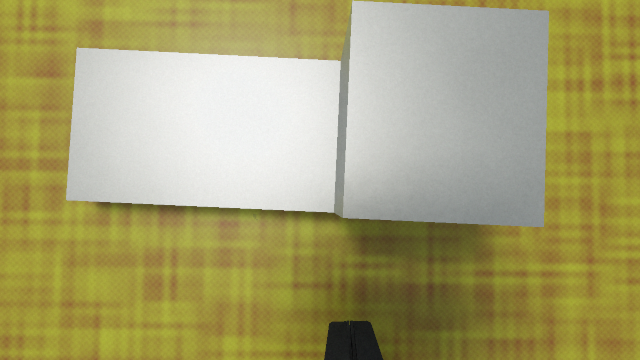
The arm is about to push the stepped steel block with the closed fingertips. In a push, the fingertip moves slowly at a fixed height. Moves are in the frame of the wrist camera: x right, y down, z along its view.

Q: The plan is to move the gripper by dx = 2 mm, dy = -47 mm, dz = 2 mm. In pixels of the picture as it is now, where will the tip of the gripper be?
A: [356, 168]

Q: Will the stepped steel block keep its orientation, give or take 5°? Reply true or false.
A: false

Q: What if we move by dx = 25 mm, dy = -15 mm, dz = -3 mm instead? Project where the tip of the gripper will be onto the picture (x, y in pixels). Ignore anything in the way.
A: [436, 276]
